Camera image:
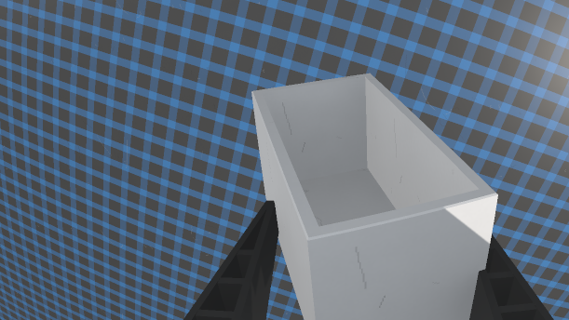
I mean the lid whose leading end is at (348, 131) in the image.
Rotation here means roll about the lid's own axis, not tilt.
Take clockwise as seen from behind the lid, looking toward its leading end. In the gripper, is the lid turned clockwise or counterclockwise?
Clockwise

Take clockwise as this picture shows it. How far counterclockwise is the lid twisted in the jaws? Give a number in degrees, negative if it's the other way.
19

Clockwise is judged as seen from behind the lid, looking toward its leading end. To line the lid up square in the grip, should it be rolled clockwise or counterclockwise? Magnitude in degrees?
Counterclockwise, 19°

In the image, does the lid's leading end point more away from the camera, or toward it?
Toward

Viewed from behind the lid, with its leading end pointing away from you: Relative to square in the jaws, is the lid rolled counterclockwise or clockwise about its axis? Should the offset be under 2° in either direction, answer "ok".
Clockwise
